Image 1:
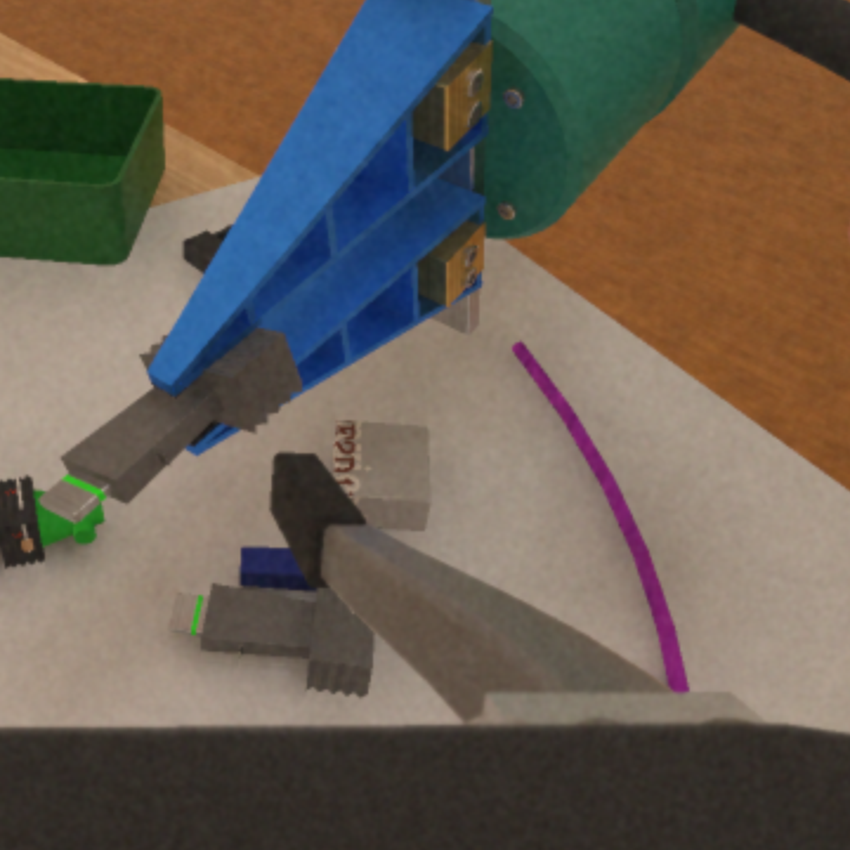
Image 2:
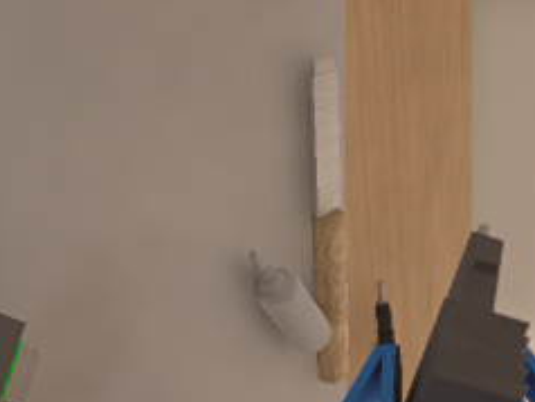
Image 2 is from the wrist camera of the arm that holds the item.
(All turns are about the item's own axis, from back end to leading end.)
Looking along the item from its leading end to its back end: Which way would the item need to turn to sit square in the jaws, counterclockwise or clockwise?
clockwise

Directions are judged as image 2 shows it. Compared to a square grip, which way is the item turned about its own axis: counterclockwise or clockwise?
clockwise

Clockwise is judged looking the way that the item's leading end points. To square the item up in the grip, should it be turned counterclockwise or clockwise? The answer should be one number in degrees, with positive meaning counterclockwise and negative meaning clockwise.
19.4

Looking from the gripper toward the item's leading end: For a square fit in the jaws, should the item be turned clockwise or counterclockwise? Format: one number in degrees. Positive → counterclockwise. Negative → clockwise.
19.4
